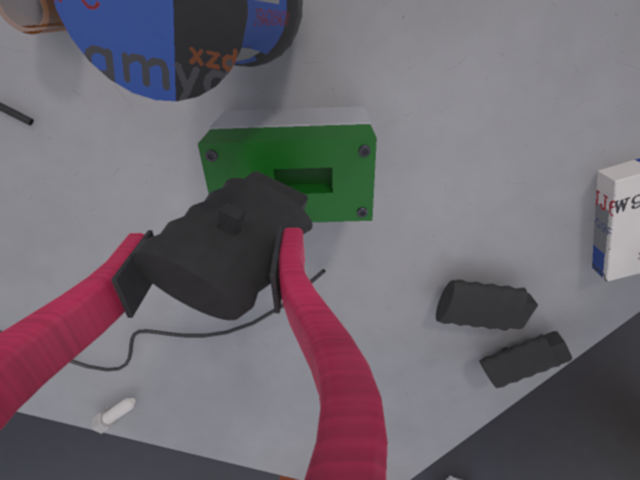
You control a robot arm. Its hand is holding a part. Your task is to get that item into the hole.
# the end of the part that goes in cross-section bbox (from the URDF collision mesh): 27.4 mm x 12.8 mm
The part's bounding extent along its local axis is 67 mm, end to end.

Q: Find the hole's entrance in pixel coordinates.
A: x=303, y=181

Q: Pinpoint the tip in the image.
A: x=280, y=193

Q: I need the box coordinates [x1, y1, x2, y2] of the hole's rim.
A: [273, 167, 332, 194]

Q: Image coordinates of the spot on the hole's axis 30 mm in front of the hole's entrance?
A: x=301, y=211

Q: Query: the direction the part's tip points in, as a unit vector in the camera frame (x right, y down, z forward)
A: [0.35, -0.53, 0.77]

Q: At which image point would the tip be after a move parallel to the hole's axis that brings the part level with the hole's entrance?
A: x=282, y=183

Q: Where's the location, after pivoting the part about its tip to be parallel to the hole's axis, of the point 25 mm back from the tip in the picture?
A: x=274, y=221

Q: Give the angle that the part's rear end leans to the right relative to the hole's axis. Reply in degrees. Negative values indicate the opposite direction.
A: -20.8

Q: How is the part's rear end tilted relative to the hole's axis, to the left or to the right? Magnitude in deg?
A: 20.8° left

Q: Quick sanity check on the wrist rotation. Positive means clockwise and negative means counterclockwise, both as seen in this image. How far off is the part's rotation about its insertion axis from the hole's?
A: 20.4°

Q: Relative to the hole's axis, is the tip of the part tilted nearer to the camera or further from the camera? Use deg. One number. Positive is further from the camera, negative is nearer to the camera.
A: -5.3

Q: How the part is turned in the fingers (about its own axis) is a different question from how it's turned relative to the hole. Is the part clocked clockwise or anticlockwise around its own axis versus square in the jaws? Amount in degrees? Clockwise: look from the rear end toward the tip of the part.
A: 20.2° clockwise

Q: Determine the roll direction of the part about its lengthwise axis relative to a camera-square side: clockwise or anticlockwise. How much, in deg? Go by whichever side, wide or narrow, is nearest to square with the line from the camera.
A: 24.4° anticlockwise

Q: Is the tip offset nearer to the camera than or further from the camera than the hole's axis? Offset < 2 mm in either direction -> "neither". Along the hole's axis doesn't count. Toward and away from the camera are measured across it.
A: further
